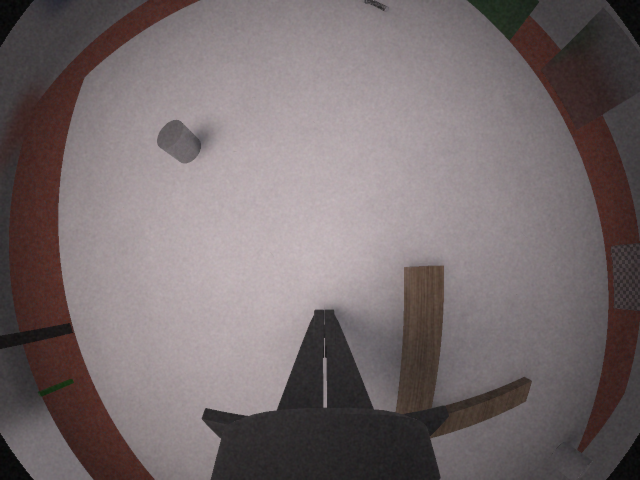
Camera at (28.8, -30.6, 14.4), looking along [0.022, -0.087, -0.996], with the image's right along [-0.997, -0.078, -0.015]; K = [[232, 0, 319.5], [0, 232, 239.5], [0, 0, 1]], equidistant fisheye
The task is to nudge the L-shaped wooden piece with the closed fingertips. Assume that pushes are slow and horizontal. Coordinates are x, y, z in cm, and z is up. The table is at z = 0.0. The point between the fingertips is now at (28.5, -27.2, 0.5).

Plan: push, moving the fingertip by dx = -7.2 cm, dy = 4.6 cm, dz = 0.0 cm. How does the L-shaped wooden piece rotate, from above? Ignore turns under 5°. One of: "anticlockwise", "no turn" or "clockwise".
no turn
